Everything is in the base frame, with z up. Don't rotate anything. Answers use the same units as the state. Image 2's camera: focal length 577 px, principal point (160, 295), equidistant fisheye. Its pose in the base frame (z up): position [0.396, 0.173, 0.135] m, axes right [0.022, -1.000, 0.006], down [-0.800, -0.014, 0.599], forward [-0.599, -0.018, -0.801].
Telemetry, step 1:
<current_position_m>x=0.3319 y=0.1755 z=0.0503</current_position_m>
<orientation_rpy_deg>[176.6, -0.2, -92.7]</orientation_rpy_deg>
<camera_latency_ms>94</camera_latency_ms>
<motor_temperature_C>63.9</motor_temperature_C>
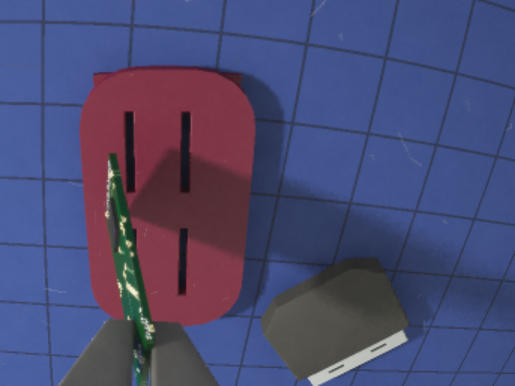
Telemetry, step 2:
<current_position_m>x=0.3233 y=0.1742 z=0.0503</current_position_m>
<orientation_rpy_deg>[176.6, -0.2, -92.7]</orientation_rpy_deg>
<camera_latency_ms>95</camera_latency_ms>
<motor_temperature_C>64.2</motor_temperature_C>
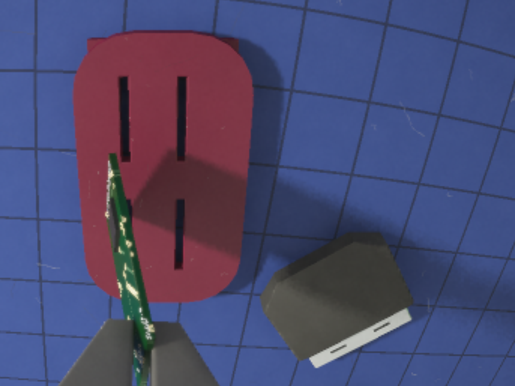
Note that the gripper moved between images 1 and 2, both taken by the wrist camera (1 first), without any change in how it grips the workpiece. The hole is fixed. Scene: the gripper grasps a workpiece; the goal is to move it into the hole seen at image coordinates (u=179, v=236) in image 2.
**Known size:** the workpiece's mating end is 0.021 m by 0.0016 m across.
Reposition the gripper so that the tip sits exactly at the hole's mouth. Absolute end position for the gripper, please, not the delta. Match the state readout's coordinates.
x=0.3059 y=0.1570 z=0.0440
